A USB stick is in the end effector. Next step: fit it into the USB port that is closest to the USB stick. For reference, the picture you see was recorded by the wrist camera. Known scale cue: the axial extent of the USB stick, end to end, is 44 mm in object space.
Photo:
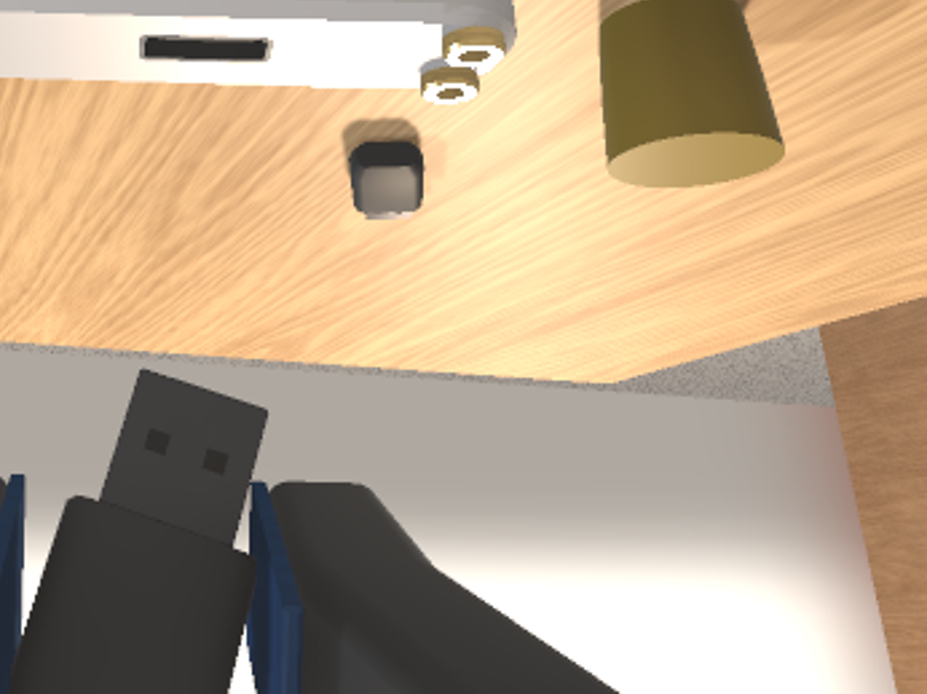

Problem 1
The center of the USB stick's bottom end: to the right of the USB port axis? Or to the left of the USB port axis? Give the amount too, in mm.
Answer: Left, 0.2 mm
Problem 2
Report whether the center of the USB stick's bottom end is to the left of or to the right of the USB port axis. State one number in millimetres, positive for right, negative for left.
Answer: -0.2
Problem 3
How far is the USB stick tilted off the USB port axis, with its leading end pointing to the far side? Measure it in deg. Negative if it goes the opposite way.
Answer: 2
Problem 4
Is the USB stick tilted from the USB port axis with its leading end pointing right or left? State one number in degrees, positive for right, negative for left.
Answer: 16
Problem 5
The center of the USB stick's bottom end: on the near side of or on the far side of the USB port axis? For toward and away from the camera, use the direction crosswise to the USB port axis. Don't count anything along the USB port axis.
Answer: Far side
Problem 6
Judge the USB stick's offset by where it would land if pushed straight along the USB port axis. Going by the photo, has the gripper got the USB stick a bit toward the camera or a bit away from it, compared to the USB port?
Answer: A bit away from the camera, 1.5 mm.
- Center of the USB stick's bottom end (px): [203, 392]
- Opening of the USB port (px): [205, 49]
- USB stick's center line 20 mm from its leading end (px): [135, 625]
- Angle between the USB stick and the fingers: 65°
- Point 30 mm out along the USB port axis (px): [205, 348]
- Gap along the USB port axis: 33.7 mm
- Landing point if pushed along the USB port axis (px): [203, 55]
